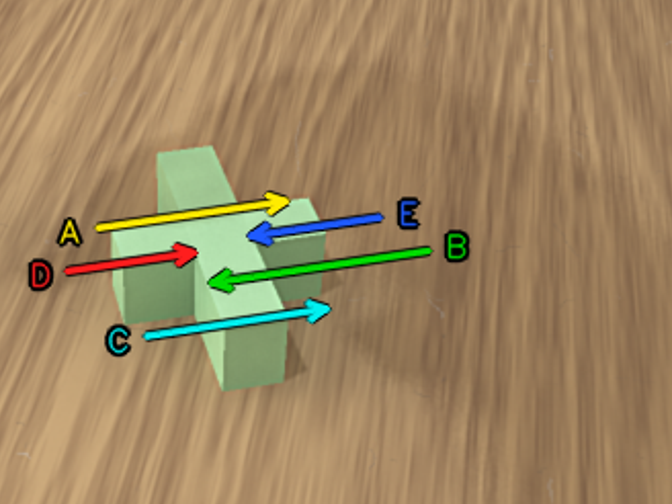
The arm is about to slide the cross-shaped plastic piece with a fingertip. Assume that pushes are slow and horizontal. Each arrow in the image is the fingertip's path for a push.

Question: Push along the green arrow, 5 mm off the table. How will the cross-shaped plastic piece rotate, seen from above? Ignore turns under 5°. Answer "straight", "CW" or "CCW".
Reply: straight
